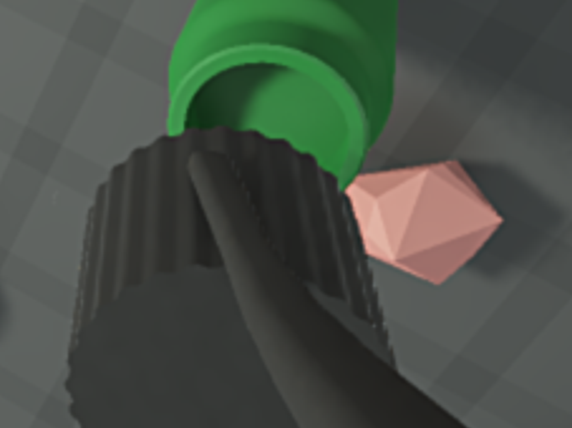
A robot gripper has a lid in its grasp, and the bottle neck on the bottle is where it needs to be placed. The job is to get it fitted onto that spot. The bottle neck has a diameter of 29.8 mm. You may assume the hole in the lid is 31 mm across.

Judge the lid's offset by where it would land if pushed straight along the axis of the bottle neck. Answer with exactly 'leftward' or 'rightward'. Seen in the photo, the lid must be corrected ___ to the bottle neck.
rightward
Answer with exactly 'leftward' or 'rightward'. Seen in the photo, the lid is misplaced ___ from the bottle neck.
leftward
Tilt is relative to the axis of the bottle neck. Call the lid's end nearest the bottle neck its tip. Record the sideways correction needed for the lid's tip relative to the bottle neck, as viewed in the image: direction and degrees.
Right, 10°
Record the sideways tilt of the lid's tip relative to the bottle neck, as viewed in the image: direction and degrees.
Left, 10°
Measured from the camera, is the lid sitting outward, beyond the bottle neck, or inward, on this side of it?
Outward
